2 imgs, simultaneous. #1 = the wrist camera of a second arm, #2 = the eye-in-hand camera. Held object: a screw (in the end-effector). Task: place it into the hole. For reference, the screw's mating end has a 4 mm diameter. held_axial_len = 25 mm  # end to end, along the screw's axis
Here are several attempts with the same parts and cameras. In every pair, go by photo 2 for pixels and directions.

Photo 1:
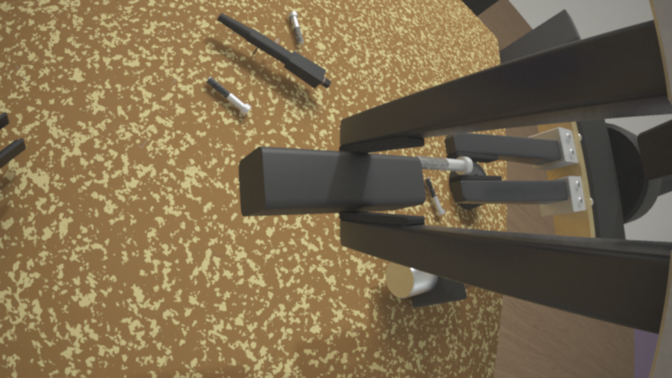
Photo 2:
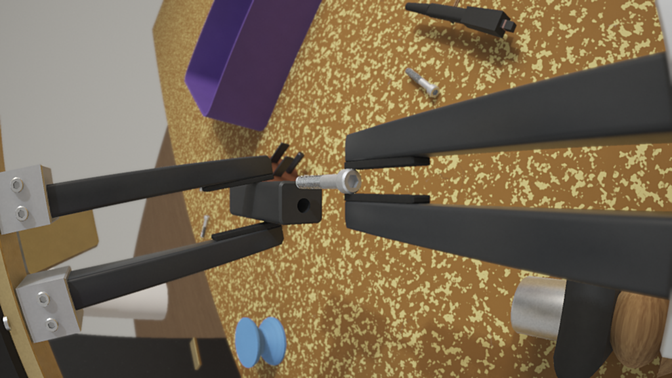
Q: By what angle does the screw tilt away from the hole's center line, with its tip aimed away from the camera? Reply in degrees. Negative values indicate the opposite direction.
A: -1
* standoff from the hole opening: 3.2 mm

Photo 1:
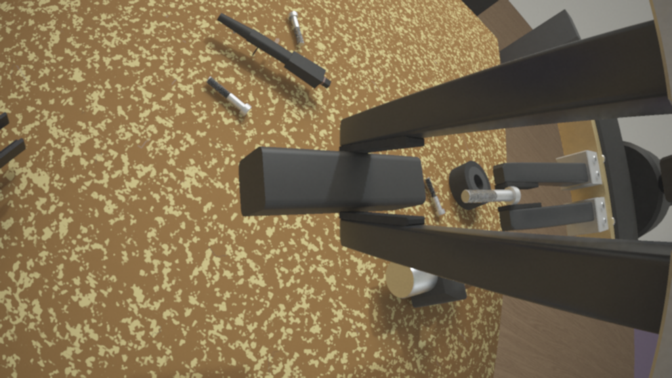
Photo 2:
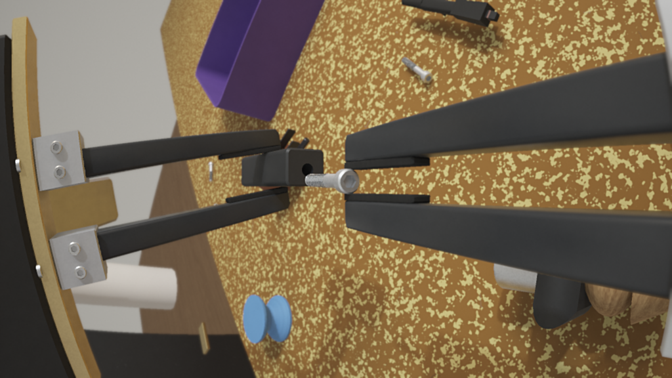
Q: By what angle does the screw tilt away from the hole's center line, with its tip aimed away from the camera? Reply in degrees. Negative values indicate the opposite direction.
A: 8
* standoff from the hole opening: 17.2 mm

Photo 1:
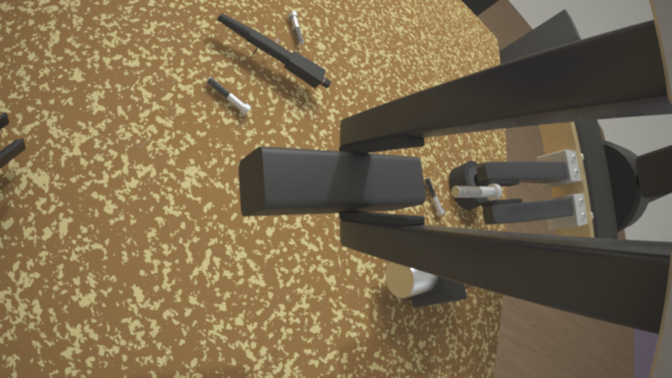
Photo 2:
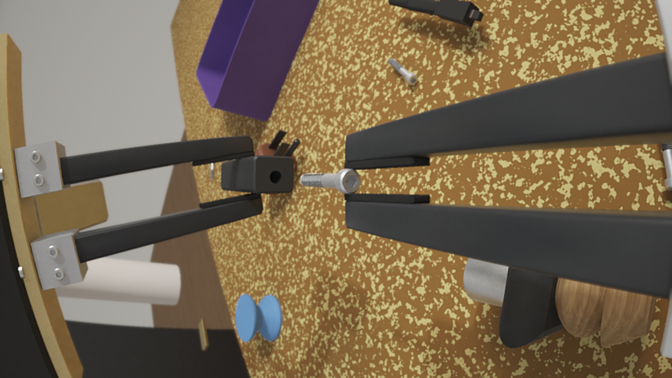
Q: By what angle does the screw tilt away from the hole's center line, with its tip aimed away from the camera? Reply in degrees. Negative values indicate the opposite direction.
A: 1
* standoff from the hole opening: 23.7 mm

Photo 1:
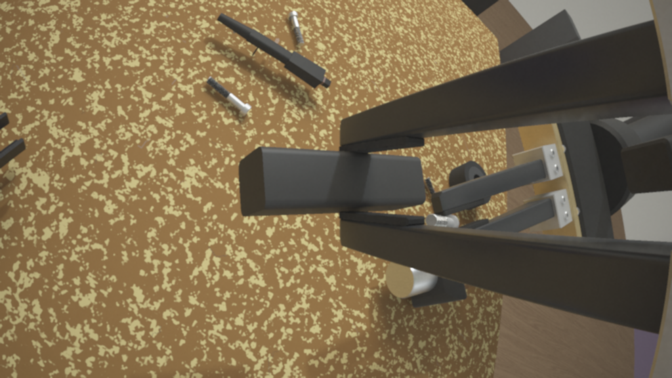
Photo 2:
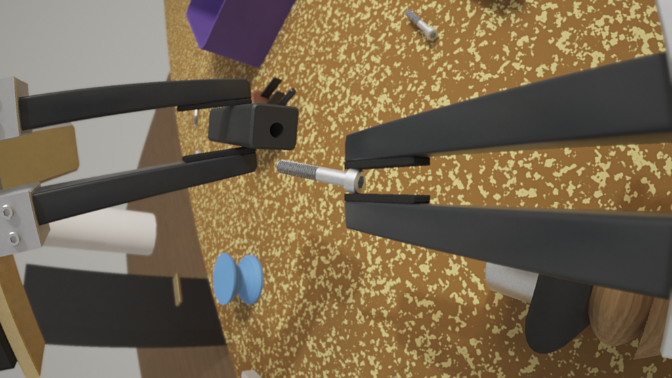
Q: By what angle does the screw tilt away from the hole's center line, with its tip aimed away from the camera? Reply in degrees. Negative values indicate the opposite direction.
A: -26
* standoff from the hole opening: 7.7 mm
